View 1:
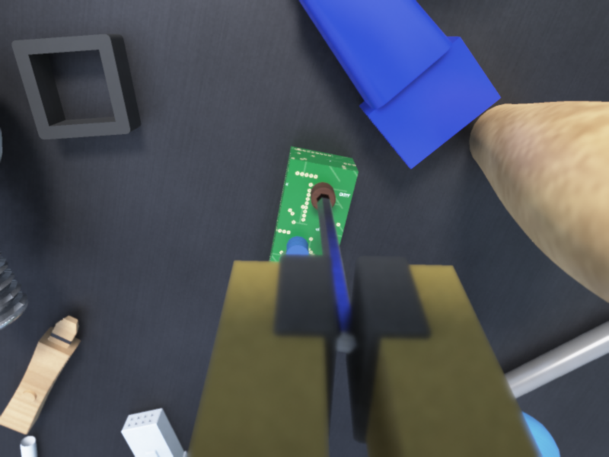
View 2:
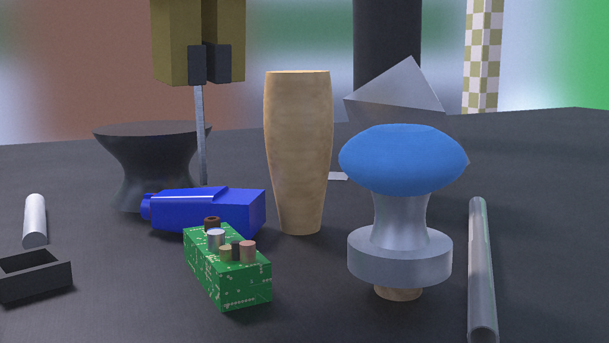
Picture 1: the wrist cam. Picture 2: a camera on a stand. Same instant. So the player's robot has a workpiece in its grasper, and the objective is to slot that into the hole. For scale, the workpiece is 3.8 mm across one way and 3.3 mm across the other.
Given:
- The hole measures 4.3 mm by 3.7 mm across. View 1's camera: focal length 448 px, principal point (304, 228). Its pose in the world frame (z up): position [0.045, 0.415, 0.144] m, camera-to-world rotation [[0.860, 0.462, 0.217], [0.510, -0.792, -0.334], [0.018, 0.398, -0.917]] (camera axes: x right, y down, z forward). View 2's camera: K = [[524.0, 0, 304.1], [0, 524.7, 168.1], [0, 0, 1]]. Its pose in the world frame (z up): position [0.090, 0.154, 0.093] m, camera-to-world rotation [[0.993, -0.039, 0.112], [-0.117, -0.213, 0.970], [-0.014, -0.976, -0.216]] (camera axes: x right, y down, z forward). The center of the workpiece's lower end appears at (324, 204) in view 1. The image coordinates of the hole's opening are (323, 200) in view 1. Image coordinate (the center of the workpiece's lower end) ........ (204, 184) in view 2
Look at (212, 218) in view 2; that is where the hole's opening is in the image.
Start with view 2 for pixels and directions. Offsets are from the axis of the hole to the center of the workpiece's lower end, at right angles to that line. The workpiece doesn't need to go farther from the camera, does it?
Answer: No, it doesn't.
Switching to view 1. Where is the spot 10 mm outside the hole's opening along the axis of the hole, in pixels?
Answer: (325, 212)
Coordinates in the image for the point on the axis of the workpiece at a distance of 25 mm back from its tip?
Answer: (330, 246)
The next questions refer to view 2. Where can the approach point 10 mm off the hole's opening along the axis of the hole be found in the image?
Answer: (210, 196)
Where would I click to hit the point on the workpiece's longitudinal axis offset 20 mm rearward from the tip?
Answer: (201, 140)
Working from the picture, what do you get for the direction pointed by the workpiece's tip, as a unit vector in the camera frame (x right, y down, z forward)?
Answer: [0.02, 0.98, 0.22]
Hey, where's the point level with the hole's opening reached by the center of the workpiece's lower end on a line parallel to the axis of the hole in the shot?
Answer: (206, 216)
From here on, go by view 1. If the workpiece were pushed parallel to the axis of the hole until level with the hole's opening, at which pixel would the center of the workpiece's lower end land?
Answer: (321, 186)
